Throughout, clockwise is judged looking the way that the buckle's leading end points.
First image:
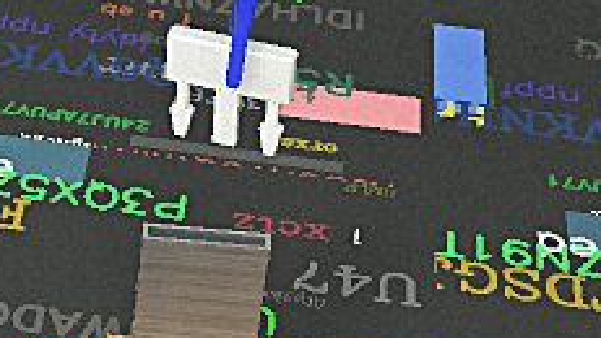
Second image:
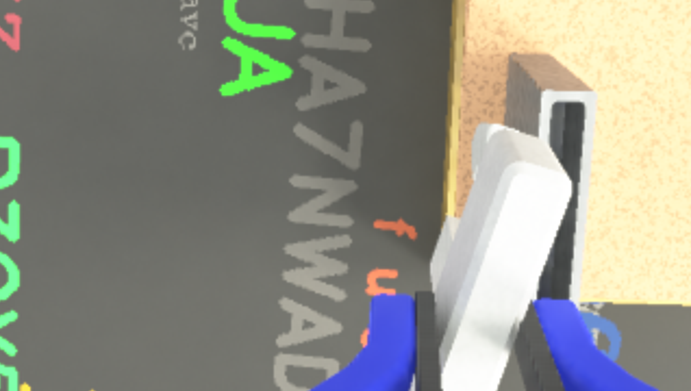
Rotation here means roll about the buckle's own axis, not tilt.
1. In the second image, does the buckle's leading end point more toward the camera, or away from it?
Away
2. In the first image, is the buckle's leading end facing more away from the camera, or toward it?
Away
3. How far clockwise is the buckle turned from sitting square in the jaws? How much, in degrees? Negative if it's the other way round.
15.6
